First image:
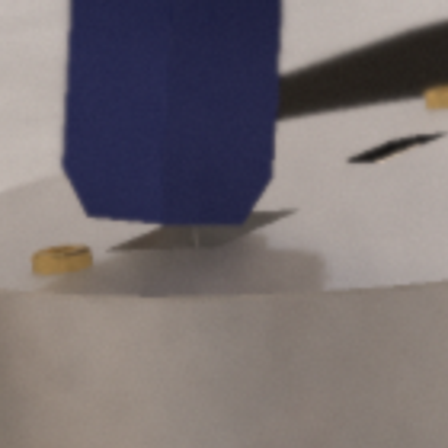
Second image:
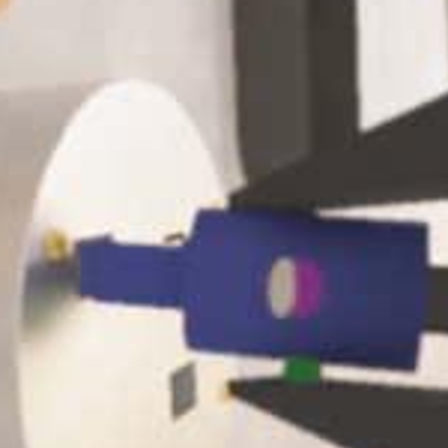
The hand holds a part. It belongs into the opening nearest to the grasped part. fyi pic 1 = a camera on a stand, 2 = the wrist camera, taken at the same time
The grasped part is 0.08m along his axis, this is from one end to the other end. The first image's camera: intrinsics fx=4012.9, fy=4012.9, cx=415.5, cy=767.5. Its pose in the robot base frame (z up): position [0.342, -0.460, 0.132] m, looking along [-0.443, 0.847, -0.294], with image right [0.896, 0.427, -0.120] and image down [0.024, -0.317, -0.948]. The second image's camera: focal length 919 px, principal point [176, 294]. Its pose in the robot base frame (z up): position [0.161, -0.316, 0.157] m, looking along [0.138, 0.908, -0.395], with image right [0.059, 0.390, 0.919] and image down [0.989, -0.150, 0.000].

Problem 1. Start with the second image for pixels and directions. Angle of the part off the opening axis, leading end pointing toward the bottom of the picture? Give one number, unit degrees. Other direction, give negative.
-5

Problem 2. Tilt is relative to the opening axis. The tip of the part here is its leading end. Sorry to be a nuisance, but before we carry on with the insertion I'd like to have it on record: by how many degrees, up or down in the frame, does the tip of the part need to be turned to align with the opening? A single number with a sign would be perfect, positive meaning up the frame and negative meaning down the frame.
-5°
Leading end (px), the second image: [89, 270]
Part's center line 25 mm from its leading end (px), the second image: [232, 282]
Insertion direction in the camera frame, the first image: [0.12, 0.95, 0.29]
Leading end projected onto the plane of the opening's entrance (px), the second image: [79, 270]
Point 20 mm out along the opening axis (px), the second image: [199, 264]

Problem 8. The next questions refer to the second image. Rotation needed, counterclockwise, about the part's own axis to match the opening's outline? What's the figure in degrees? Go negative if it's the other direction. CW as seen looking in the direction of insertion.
+9
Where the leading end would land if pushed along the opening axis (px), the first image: [168, 245]
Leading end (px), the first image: [165, 221]
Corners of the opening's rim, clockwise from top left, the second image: [72, 239], [113, 231], [117, 289], [77, 302]
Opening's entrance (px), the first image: [203, 230]
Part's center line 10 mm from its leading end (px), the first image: [172, 97]
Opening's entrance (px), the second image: [96, 265]
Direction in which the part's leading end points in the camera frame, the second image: [-0.98, -0.08, 0.19]
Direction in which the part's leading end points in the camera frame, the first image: [-0.07, 0.98, 0.17]

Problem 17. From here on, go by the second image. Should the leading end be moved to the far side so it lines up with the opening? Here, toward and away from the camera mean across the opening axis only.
Yes

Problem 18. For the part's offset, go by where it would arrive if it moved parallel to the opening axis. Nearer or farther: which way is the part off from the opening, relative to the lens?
Nearer

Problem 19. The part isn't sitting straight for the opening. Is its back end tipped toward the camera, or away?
Away

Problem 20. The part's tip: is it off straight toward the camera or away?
Toward, by 12°.

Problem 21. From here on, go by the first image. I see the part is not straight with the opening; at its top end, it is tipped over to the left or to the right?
It is tipped to the right.

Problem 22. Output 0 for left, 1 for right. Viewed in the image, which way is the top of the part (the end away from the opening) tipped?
1
